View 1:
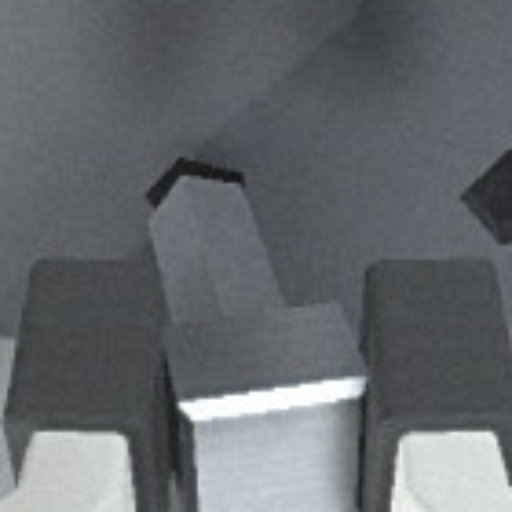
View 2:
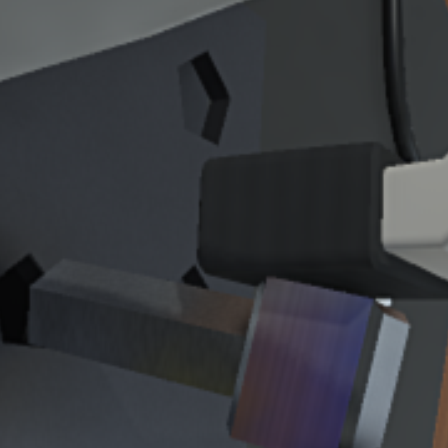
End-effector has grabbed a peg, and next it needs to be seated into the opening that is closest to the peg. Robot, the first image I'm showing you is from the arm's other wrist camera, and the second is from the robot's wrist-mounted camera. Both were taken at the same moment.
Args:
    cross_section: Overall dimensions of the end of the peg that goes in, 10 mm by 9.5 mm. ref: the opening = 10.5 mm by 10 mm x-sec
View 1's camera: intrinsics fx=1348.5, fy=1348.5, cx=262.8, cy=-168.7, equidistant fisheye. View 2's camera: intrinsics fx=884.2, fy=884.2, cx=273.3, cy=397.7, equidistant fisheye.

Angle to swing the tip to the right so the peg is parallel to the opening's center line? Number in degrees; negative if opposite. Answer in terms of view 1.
11

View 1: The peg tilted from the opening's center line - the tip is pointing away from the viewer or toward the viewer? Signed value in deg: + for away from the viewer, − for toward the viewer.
10

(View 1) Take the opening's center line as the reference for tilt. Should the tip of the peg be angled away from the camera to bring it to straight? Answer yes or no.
no

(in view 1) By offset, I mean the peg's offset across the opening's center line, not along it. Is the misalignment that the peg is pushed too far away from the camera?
No

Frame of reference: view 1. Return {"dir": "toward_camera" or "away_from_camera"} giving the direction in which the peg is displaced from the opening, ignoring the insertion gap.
{"dir": "toward_camera"}
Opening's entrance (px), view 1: [198, 197]
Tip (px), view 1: [200, 215]
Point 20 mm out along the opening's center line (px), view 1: [190, 342]
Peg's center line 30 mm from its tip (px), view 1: [260, 410]
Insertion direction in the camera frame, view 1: [0.00, -0.45, 0.89]
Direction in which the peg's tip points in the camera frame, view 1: [-0.20, -0.29, 0.93]
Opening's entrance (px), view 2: [26, 303]
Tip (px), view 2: [52, 306]
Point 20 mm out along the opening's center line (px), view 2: [175, 298]
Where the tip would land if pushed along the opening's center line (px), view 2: [30, 307]
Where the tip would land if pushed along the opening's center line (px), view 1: [201, 193]

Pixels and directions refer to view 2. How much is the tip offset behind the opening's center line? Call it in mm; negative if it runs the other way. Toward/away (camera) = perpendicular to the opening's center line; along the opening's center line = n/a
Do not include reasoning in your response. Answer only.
1

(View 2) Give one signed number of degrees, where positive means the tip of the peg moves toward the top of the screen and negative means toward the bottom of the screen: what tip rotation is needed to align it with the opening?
-13

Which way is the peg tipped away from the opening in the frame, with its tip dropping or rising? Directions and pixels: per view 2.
rising
